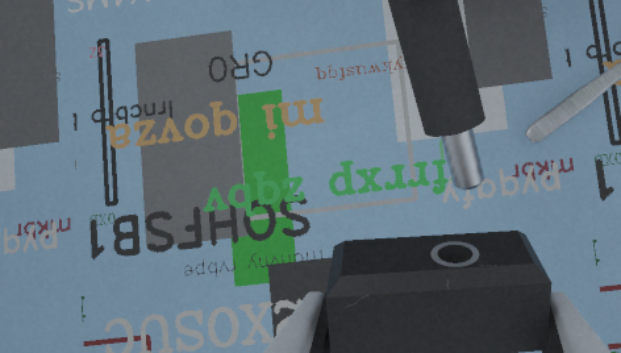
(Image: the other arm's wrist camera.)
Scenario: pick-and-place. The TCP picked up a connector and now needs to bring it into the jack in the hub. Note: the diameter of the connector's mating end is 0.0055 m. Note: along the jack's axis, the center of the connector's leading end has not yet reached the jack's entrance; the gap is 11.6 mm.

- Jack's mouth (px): (455, 253)
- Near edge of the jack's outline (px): (454, 263)
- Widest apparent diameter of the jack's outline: 35 px
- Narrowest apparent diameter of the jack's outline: 19 px
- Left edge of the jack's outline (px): (437, 253)
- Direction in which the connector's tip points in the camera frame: [0.25, 0.92, 0.31]
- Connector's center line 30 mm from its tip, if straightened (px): (472, 2)
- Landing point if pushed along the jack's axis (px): (469, 244)

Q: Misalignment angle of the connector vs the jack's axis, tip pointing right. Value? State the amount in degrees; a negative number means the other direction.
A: 14.0

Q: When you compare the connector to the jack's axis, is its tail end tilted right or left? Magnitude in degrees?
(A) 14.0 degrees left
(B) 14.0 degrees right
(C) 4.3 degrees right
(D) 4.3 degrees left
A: A

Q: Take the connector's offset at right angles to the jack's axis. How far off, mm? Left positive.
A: -2 mm

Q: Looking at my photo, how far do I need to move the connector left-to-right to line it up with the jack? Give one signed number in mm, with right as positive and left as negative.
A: -2 mm

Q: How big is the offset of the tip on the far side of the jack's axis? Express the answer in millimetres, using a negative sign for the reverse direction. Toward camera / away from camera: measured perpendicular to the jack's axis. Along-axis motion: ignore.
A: 3

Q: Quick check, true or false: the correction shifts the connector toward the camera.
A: True
